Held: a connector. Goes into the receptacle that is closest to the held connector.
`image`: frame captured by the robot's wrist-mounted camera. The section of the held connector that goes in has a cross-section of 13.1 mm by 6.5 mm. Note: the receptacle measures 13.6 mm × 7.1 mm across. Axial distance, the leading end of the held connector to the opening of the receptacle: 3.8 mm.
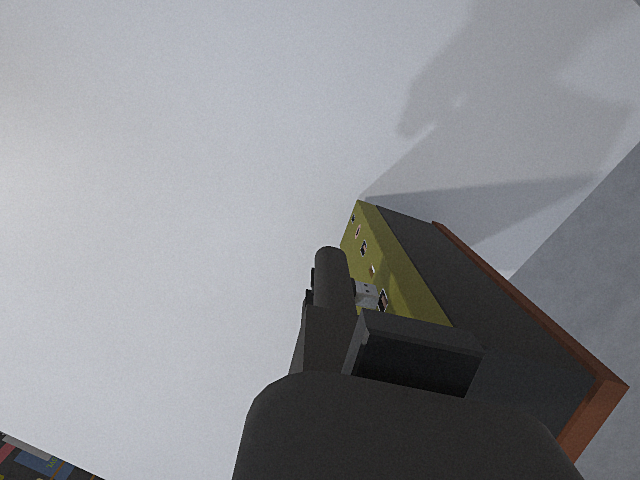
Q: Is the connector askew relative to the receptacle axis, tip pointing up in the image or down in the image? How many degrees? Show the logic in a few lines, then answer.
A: Tip at (375, 297)
10 mm back along its center line: (353, 292)
If it were straight, that would be at (354, 290)
The difference has a component of 1.8 px down in the image
At about 2.3 px/mm, that's 1.8 / 2.3 = 0.8 mm
Its tail end leans asin(0.8 / 10) = 5° that way, so its tip points up in the image
Answer: up, 5°

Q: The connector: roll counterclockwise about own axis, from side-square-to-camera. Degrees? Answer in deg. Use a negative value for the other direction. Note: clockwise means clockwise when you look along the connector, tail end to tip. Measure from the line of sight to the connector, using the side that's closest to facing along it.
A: -25

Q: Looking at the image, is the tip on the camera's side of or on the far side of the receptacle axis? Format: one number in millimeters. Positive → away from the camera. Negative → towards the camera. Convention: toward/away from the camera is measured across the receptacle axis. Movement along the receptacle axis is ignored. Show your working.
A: Tip at (375, 297), receptacle at (382, 302)
Gap along the axis ≈ 3.8 mm
Pushed straight in, it lands at (383, 299)
Its miss has a component of 0.5 px towards the camera
Scale that way ≈ 0.72 px/mm
Offset = 0.5 / 0.72 = 0.7 mm
Answer: -0.7
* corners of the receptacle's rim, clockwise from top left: (382, 288), (388, 302), (381, 316), (377, 301)
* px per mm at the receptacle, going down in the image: 2.3
